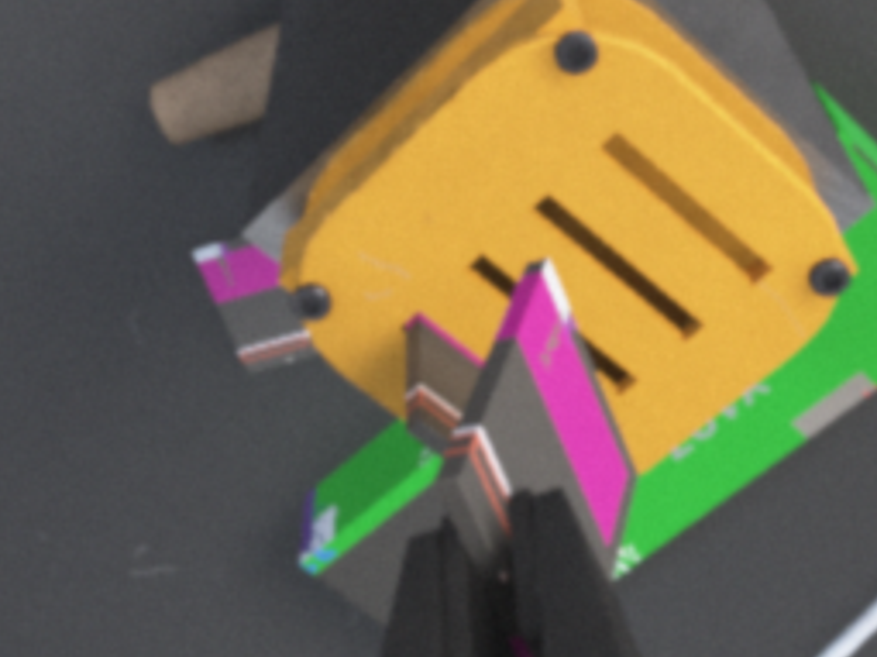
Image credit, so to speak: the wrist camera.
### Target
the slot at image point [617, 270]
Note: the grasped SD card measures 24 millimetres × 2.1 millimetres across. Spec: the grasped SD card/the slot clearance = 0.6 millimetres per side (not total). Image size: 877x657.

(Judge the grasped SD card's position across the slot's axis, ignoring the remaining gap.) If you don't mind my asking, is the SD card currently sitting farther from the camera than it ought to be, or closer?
closer
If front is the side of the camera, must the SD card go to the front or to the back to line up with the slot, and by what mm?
To the back, 9 mm.
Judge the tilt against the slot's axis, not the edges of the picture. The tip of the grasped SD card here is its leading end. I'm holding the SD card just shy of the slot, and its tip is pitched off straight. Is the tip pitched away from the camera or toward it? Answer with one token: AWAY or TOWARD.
AWAY
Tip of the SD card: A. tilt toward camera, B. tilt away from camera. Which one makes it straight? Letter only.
A
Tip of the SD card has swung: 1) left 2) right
2
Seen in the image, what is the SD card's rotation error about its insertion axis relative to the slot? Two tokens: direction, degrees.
clockwise 23.8
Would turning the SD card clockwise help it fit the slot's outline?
No.
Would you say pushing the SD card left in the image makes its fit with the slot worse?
Yes
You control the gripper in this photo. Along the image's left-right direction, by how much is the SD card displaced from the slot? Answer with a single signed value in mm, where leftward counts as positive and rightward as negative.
+5 mm
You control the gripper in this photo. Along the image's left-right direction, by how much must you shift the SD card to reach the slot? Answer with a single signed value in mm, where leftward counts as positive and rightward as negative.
-5 mm
